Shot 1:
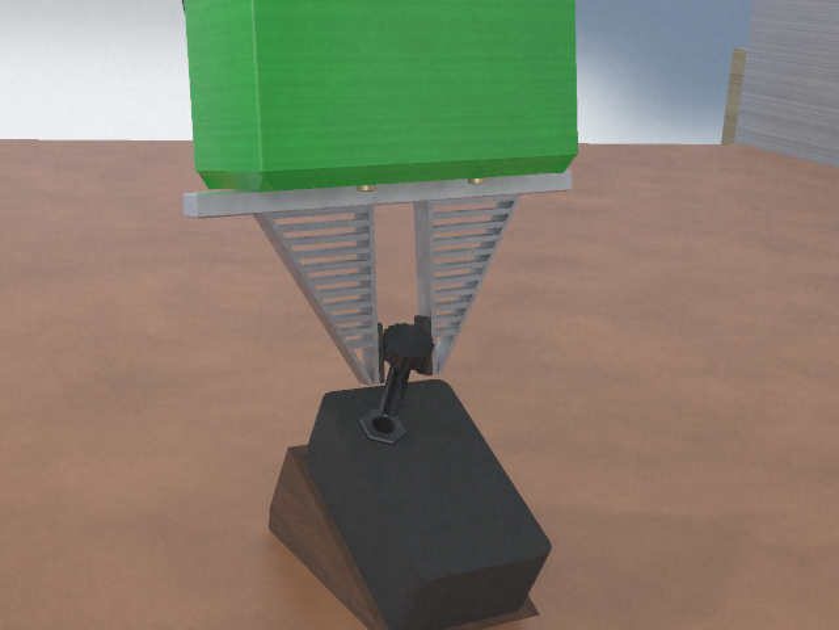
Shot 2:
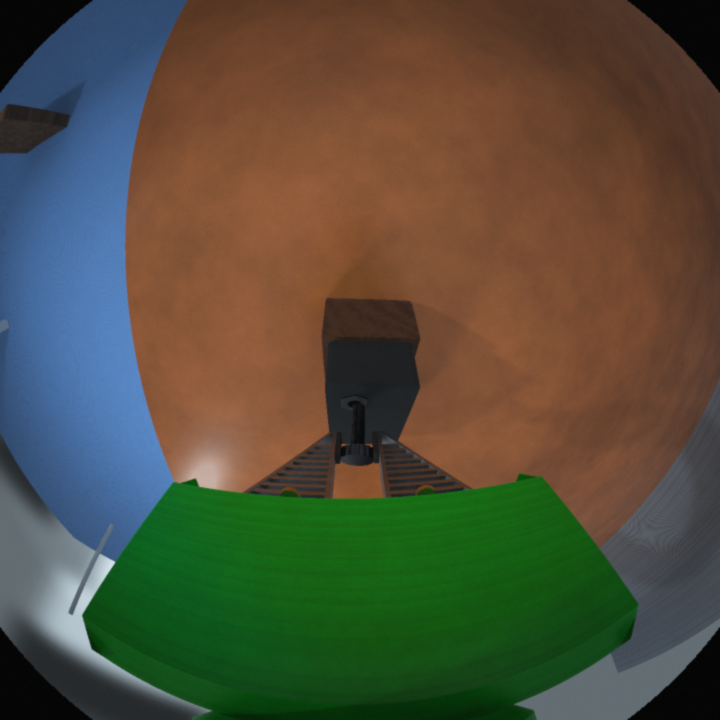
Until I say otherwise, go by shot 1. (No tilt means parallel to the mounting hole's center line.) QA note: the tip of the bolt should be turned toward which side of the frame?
Left

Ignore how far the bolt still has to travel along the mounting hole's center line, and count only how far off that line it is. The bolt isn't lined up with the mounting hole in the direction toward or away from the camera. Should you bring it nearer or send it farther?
Nearer
